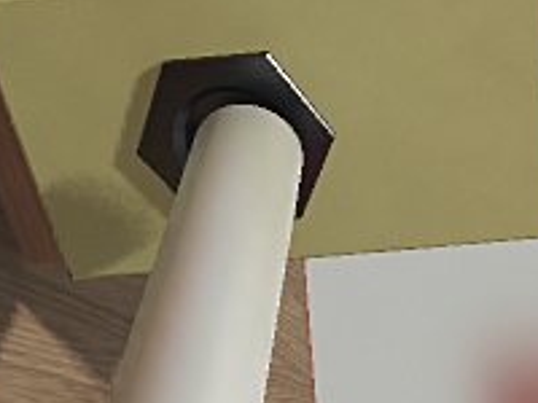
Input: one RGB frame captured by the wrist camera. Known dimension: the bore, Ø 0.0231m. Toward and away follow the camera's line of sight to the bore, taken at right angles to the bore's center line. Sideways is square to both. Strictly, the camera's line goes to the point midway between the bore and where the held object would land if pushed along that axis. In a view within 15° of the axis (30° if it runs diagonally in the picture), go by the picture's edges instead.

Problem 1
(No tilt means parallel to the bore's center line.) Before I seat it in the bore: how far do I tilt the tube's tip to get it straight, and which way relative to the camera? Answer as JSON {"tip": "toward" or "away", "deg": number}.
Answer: {"tip": "away", "deg": 4}
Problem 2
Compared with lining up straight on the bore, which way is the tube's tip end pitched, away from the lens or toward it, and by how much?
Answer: Toward the lens, 4°
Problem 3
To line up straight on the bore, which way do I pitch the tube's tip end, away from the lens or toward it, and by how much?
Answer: Away from the lens, 4°
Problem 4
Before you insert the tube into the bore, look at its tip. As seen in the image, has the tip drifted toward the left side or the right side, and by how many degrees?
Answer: The left side, 2 degrees
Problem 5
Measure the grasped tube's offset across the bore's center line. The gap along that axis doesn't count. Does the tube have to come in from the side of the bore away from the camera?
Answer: No
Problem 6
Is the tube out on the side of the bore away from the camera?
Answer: No
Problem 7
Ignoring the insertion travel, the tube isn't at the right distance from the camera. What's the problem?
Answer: It's too close to the camera.
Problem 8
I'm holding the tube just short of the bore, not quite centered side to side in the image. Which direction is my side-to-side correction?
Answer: Leftward.
